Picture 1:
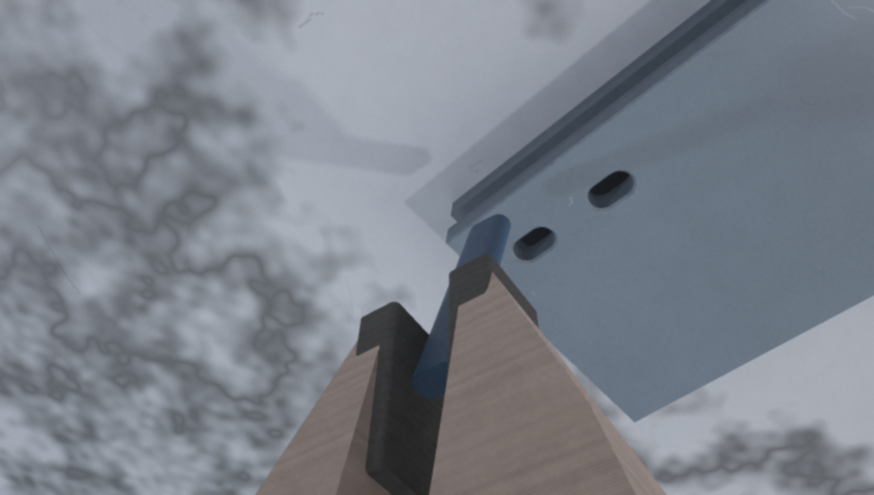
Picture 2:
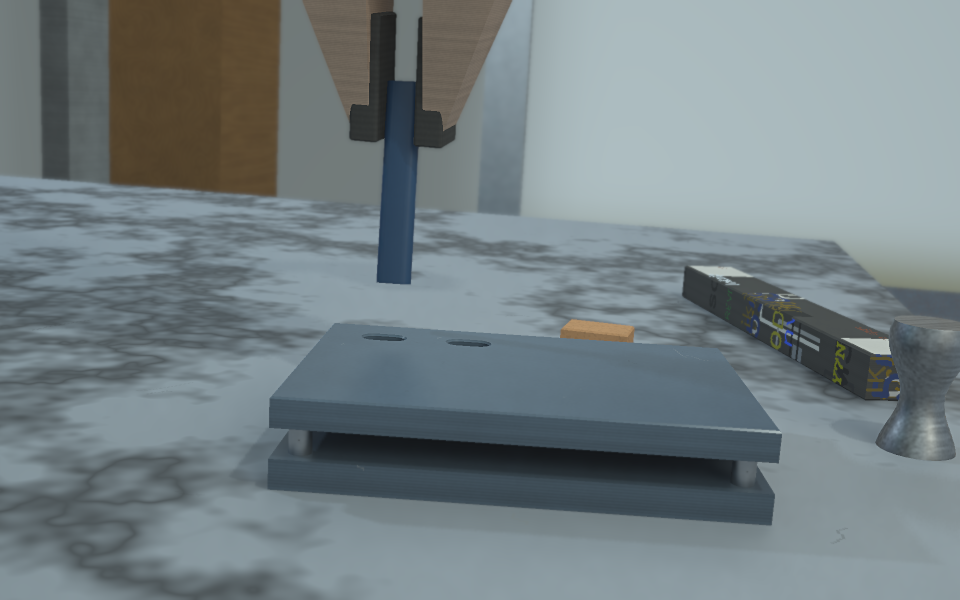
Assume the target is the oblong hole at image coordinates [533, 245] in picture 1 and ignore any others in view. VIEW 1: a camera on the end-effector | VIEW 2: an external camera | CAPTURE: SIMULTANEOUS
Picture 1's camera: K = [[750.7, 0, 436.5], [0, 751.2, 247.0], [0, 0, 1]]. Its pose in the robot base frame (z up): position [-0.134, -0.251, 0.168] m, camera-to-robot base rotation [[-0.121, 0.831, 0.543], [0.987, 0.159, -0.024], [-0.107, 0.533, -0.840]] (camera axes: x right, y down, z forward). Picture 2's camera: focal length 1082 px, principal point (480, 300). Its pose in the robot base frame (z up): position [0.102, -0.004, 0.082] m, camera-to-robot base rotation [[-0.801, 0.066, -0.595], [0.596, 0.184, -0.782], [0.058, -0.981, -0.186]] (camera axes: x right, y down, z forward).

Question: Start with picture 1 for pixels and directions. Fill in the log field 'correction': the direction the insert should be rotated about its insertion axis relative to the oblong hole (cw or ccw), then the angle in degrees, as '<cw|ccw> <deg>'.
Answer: ccw 10
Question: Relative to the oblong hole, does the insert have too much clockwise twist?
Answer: Yes.
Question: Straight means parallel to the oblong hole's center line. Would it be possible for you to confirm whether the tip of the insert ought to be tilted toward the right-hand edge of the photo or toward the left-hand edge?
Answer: It ought to be tilted toward the left-hand edge.
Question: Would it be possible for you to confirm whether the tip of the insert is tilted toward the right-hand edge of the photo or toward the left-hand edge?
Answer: It is tilted toward the right-hand edge.
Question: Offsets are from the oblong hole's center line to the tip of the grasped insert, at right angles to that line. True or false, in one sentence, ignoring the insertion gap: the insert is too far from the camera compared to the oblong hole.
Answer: False, it is not too far from the camera.
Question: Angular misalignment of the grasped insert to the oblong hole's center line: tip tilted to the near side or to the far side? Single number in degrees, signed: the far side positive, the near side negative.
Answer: +6
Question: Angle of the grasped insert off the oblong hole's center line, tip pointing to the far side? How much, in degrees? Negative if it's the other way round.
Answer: +6
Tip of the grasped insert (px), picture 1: (490, 229)
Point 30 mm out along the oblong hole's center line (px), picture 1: (534, 325)
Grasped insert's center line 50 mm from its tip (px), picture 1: (444, 366)
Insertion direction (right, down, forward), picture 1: [0.11, -0.53, 0.84]
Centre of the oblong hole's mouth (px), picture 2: (384, 337)
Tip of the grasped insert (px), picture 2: (393, 283)
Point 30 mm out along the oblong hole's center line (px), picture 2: (389, 221)
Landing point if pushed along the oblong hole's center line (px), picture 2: (391, 325)
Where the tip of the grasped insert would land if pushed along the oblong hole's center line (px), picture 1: (492, 202)
